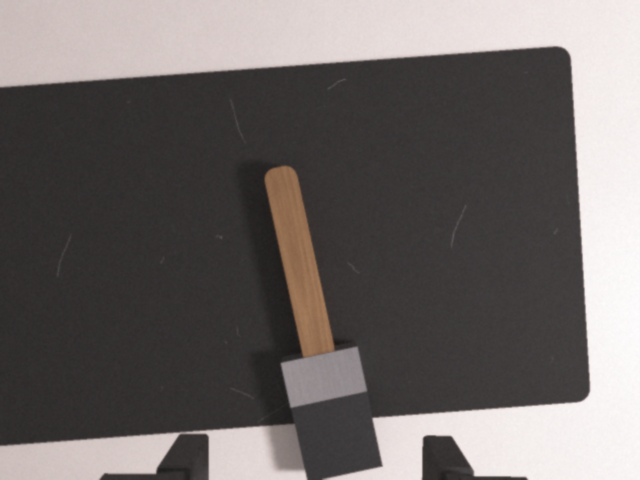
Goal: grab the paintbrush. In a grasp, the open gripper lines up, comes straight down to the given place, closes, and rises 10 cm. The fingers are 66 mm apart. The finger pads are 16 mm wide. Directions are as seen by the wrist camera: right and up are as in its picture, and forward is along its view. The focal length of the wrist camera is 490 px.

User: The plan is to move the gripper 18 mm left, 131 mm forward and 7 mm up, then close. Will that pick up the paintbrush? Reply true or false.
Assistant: false
